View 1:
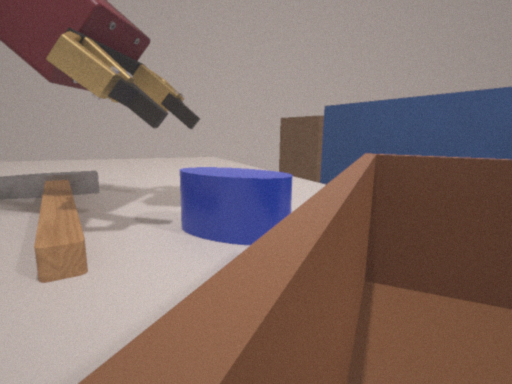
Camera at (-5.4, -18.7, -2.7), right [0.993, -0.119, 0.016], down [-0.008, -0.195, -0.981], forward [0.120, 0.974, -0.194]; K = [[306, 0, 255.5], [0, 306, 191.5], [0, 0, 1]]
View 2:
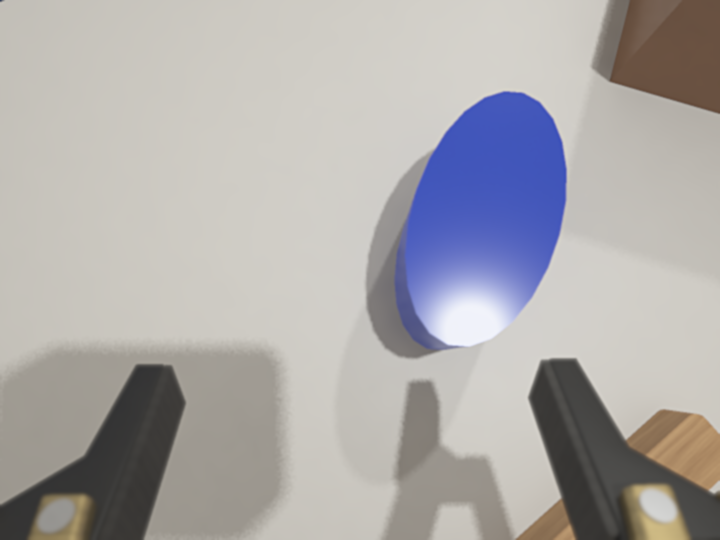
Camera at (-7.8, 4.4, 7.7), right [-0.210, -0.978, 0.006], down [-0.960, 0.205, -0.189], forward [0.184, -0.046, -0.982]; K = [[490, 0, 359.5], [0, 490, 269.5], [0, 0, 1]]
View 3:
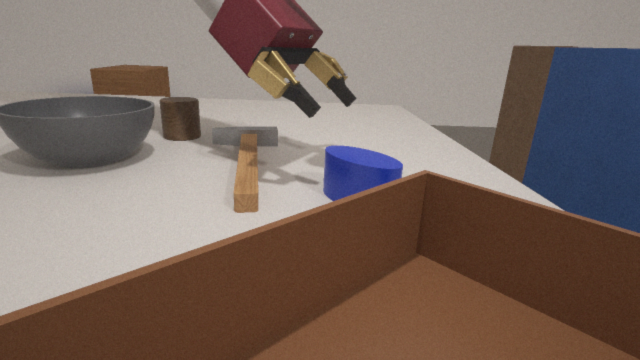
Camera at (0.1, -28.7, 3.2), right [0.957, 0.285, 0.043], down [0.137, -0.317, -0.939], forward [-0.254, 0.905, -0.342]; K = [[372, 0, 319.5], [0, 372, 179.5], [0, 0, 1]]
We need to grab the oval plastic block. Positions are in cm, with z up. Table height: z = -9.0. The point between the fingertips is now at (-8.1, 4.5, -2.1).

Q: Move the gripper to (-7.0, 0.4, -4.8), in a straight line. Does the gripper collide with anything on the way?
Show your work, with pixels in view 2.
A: Path of the gripper's tip: (357, 380) to (505, 297)
Height above the table: 6.9 cm to 4.2 cm
Nothing is in the way.
Answer: No

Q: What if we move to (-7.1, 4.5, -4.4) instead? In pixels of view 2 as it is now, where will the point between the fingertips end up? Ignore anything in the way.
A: (348, 337)

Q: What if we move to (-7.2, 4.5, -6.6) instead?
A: (350, 342)
